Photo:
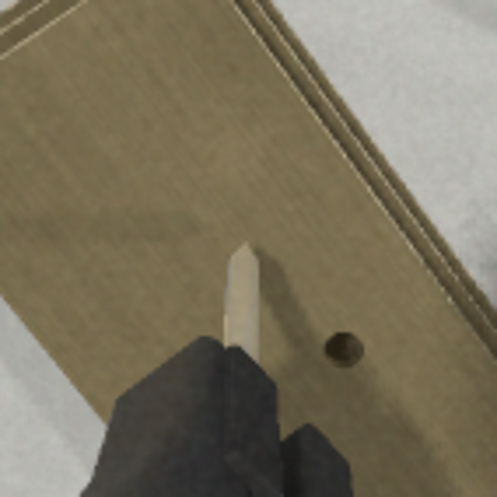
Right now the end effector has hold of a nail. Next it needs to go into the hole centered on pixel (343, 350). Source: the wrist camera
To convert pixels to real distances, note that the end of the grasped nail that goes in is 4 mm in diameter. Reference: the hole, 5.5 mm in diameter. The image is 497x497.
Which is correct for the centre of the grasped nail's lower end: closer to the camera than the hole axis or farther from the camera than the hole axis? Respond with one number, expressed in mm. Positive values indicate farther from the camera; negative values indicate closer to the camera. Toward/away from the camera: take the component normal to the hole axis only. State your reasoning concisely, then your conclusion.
Tip at (244, 245), hole at (343, 350)
Gap along the axis ≈ 6.0 mm
Pushed straight in, it lands at (243, 225)
Its miss has a component of 132.5 px closer to the camera
Scale that way ≈ 6.76 px/mm
Offset = 132.5 / 6.76 = 19.6 mm
Answer: -19.6
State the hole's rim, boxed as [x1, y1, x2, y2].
[323, 332, 363, 368]
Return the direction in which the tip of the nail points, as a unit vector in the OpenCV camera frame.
[0.02, -0.22, 0.97]
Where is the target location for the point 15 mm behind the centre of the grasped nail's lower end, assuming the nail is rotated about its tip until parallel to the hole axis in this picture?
(245, 302)
